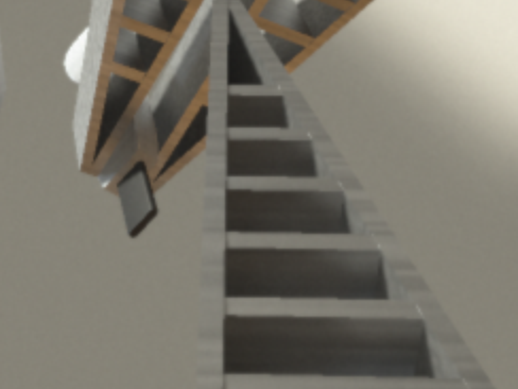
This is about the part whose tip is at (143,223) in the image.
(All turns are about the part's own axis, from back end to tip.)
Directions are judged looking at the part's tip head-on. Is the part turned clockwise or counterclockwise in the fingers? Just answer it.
clockwise
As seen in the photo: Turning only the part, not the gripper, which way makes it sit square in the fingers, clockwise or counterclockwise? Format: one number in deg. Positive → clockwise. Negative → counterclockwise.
-12.9
